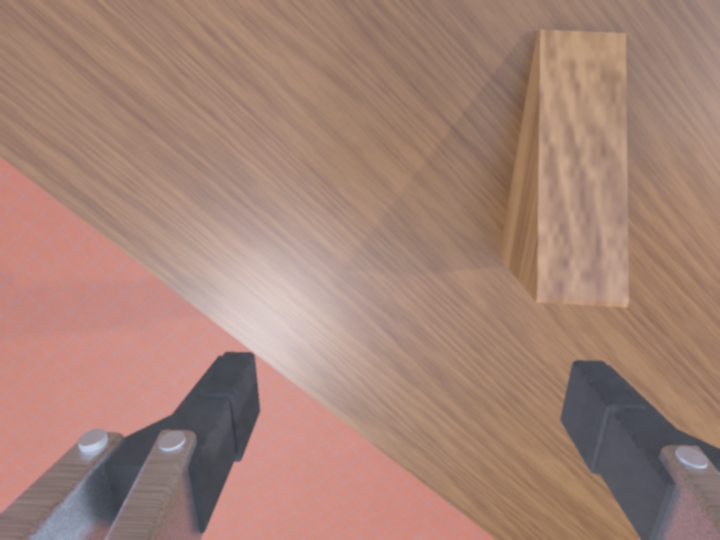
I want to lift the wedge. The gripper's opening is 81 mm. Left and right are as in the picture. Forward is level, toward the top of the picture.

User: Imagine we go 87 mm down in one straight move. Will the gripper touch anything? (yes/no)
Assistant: yes
